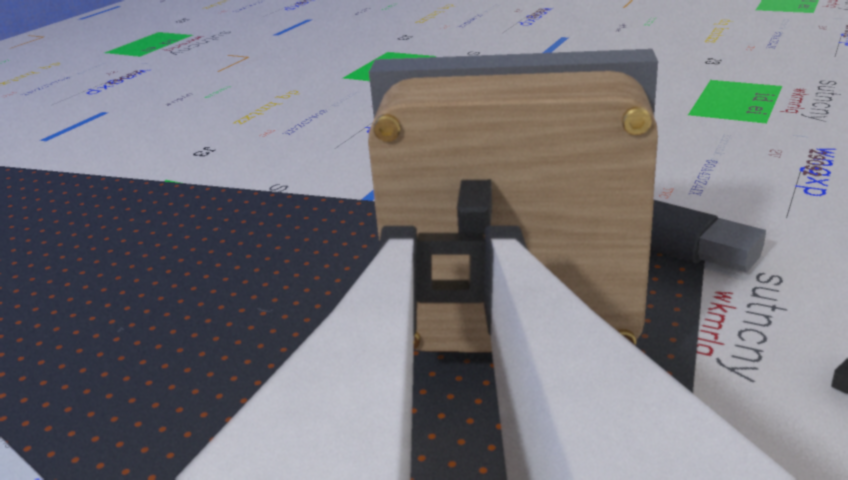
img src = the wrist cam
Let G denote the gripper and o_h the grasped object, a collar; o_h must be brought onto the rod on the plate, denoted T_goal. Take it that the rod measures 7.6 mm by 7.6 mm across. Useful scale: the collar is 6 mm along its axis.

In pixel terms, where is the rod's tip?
[473, 222]
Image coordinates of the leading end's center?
[450, 262]
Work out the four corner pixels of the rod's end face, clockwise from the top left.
[460, 212], [484, 212], [485, 233], [461, 233]
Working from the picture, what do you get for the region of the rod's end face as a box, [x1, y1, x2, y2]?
[460, 212, 485, 233]
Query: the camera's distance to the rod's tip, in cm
19.0 cm
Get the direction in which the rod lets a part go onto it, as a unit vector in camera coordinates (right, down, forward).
[0.11, -0.50, 0.86]
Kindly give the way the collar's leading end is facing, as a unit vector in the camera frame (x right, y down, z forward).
[0.00, -0.36, 0.93]
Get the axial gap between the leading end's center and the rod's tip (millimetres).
5 mm
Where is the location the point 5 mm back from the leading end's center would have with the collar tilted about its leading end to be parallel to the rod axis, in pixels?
[448, 274]
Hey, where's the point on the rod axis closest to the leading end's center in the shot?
[472, 233]
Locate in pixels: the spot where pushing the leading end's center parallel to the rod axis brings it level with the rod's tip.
[452, 251]
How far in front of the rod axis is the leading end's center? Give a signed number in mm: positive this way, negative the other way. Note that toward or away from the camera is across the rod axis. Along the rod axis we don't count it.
-9
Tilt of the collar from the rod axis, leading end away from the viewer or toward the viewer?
Away
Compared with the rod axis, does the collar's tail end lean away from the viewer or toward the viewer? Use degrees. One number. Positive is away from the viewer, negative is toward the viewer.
-9.6
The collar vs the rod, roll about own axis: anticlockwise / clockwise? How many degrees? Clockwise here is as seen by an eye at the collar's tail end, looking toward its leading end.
Clockwise, 3.7°
